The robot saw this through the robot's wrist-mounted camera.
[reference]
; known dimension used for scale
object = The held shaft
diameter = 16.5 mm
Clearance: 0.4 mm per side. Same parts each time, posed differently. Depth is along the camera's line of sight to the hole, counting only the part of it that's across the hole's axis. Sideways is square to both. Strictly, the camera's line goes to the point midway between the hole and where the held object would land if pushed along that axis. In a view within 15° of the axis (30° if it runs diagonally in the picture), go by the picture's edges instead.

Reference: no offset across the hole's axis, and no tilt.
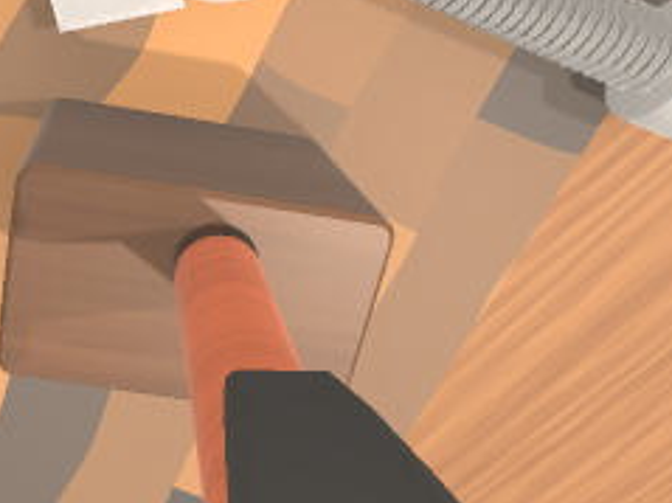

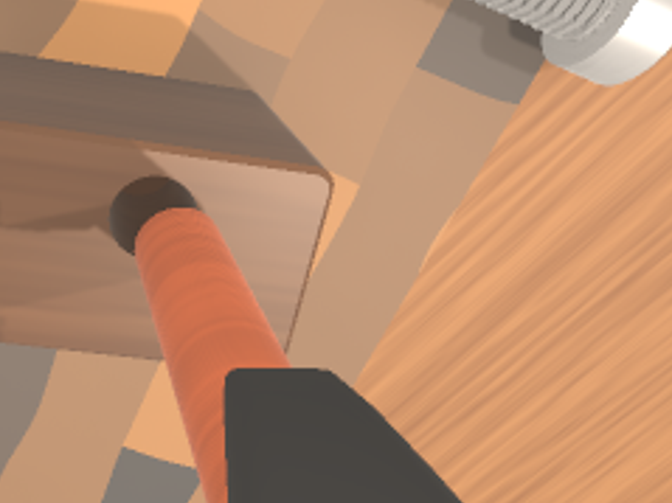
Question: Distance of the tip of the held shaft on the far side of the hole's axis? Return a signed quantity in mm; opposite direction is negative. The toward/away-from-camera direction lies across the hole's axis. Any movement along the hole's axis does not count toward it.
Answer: 4.2

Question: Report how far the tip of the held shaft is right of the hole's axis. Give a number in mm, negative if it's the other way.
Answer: 3.0

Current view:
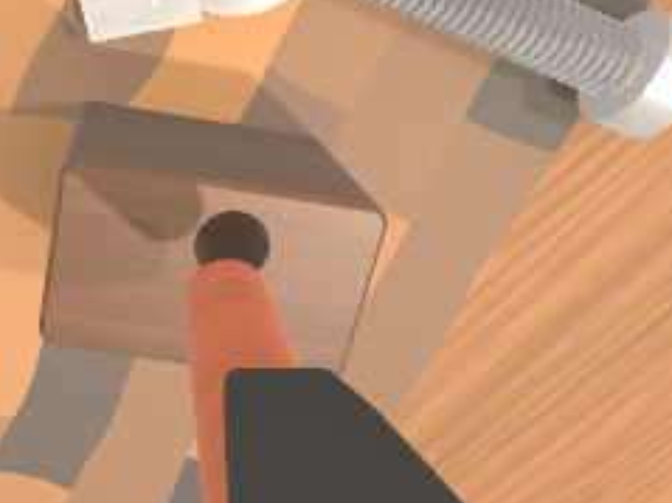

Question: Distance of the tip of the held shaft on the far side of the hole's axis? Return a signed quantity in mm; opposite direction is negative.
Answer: -1.8

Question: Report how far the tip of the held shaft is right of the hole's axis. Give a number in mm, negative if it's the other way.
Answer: -4.1

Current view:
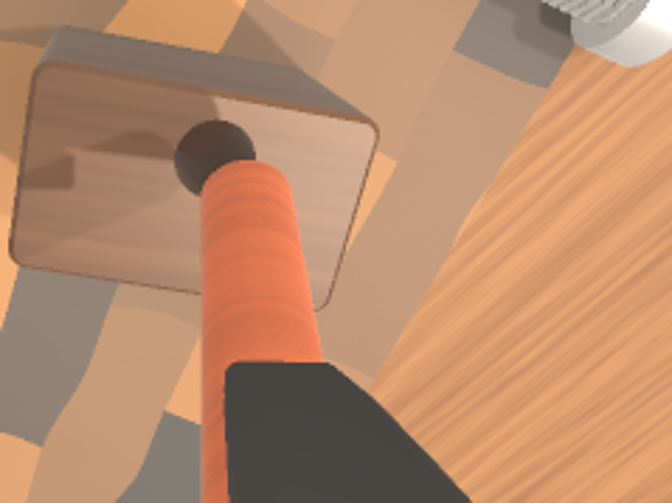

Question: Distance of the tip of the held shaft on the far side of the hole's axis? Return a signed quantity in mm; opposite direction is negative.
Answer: 1.1

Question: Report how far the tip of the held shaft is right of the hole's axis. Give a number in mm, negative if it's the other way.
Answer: 1.8

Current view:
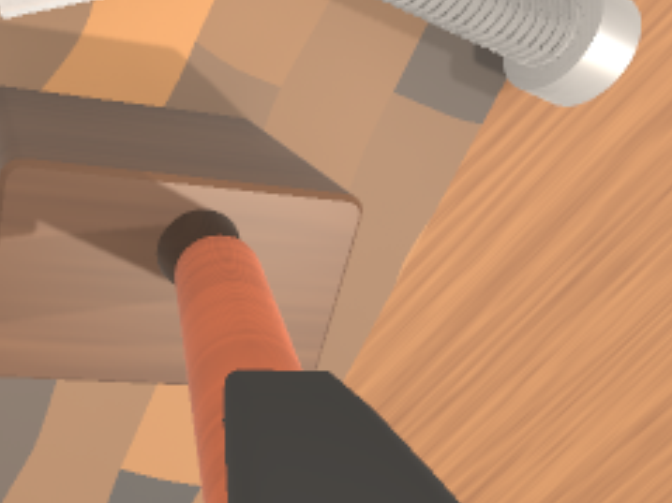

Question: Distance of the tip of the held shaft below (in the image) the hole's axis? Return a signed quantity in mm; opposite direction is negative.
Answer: 1.7

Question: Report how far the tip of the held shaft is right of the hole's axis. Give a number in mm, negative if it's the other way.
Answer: 1.2
